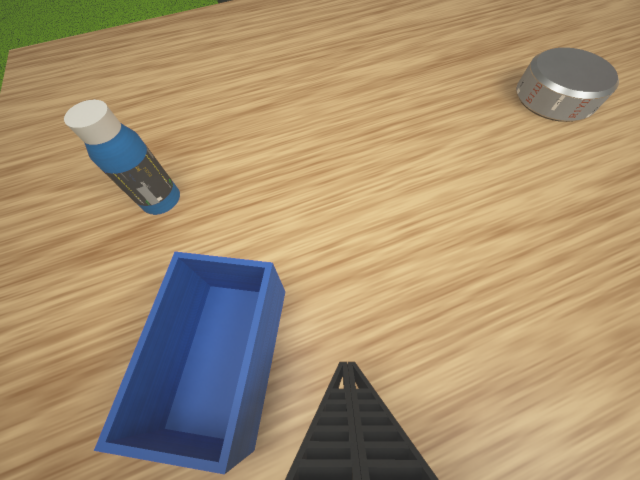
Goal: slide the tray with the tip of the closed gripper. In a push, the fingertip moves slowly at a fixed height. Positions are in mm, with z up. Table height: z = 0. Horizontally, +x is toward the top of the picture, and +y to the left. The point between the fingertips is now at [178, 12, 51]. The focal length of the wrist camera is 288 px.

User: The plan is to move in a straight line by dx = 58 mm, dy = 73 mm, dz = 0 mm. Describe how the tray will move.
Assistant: It slides, and turns counterclockwise by about 30° (seen from above).

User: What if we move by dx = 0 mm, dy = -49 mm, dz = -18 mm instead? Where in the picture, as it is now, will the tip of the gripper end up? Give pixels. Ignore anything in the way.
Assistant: [426, 368]

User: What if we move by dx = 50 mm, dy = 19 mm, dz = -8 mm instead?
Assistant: [314, 285]
